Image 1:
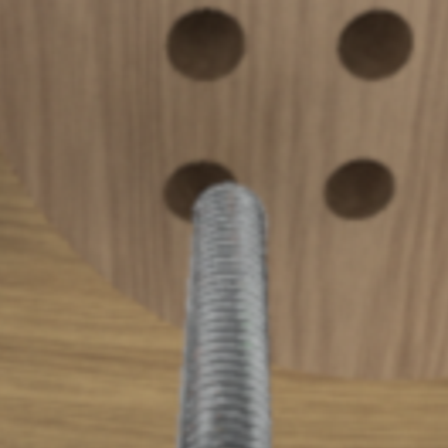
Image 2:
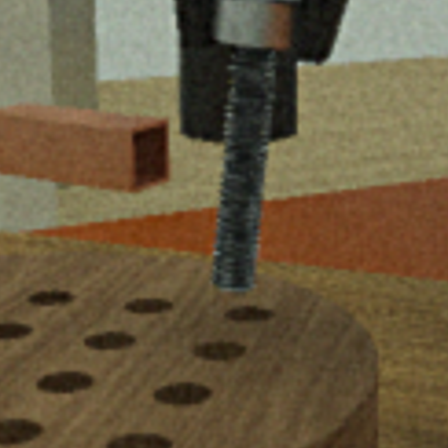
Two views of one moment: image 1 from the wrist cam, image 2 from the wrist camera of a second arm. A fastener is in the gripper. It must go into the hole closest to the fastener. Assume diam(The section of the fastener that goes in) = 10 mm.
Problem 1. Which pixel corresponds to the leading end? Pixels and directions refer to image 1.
(229, 212)
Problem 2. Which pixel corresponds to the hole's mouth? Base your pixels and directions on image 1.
(201, 192)
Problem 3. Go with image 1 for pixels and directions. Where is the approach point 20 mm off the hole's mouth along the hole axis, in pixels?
(211, 276)
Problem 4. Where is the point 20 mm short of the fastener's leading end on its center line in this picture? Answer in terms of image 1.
(227, 302)
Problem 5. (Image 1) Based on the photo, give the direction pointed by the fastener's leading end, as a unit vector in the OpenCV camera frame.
[0.02, -0.42, 0.91]
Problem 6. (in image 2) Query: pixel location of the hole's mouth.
(249, 314)
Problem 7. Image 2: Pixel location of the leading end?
(232, 286)
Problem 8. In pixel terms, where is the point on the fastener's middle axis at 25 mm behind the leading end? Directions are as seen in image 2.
(243, 175)
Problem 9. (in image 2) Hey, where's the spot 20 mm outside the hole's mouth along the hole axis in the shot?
(248, 226)
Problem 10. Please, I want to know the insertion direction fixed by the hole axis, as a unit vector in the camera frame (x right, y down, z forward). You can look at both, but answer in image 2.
[0.00, 0.97, 0.24]
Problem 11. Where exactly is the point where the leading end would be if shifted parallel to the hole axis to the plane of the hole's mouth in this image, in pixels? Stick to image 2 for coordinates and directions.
(232, 314)
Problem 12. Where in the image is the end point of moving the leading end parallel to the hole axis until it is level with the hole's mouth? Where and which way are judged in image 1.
(226, 187)
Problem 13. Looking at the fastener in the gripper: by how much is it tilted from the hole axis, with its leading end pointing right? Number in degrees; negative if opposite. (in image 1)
6
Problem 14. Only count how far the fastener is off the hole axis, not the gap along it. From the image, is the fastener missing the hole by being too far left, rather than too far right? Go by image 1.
No
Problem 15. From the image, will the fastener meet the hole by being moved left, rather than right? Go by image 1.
Yes
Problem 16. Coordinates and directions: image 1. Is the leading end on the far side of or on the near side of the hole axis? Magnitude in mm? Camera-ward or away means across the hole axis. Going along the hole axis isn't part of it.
0.3 mm to the near side
